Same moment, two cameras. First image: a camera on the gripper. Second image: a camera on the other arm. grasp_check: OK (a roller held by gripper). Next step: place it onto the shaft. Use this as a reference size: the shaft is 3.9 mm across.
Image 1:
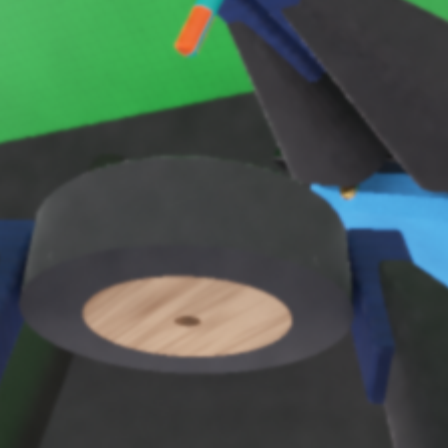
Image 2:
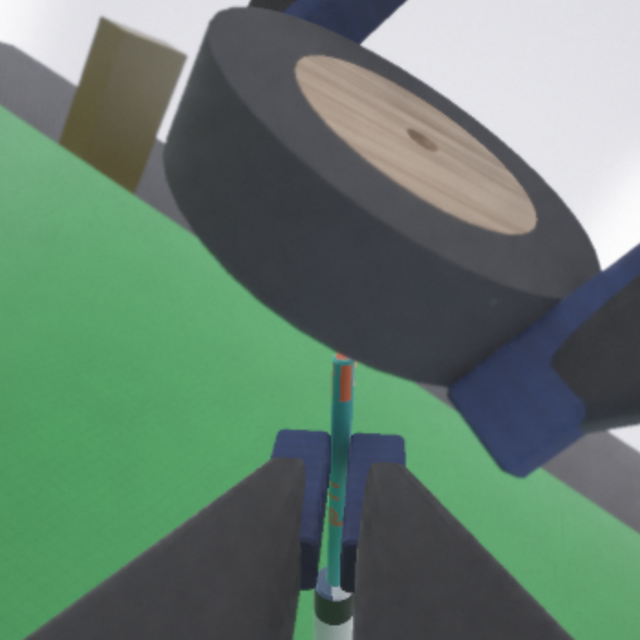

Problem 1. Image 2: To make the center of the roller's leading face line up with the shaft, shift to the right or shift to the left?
Left

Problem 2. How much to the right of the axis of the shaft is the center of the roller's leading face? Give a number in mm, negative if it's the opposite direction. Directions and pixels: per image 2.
2

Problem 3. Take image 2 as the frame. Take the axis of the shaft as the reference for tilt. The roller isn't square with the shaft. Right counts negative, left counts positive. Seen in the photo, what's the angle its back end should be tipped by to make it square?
27°

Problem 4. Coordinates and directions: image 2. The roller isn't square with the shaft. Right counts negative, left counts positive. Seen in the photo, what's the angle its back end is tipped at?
-27°

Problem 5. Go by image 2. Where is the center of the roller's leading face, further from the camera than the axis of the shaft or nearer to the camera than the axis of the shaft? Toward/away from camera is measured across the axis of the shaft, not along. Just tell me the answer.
Nearer

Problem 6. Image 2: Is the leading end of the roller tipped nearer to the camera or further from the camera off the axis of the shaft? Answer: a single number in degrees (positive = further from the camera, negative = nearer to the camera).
7

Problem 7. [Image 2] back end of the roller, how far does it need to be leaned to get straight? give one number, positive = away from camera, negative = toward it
+7°
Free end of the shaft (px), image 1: [185, 52]
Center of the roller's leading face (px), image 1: [191, 240]
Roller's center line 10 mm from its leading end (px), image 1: [189, 296]
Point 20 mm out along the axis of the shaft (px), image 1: [134, 156]
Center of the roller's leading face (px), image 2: [360, 236]
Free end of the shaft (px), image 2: [344, 357]
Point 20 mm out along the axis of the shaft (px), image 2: [348, 247]
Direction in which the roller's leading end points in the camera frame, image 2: [-0.49, 0.65, 0.58]
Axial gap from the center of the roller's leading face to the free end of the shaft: 28 mm
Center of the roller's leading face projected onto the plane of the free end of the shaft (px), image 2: [351, 411]
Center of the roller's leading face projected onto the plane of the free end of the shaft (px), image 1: [255, 96]

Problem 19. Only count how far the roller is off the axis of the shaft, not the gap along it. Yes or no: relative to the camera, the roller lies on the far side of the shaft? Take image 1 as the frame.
Yes

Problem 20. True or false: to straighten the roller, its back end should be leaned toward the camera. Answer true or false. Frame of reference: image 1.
false

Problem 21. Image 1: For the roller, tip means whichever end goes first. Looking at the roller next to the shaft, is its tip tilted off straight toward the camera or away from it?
Its tip is tilted off away from the camera.

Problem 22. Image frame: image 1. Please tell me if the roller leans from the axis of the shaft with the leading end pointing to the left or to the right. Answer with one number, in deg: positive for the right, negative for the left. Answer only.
-17

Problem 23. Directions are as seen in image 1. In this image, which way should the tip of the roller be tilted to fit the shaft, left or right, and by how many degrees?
Right, 17 degrees
